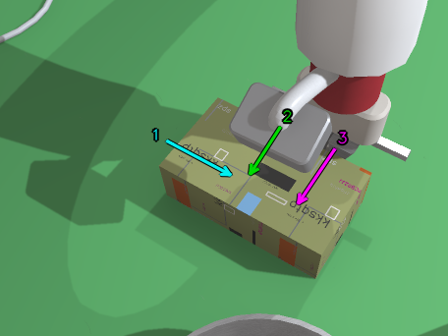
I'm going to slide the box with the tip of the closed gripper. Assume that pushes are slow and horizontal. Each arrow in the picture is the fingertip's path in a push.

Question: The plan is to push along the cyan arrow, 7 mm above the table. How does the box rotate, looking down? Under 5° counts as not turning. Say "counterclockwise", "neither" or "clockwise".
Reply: neither

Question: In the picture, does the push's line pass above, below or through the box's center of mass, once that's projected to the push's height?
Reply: Through it

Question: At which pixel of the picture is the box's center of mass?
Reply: (264, 184)

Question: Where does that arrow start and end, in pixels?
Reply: From (167, 141) to (230, 174)
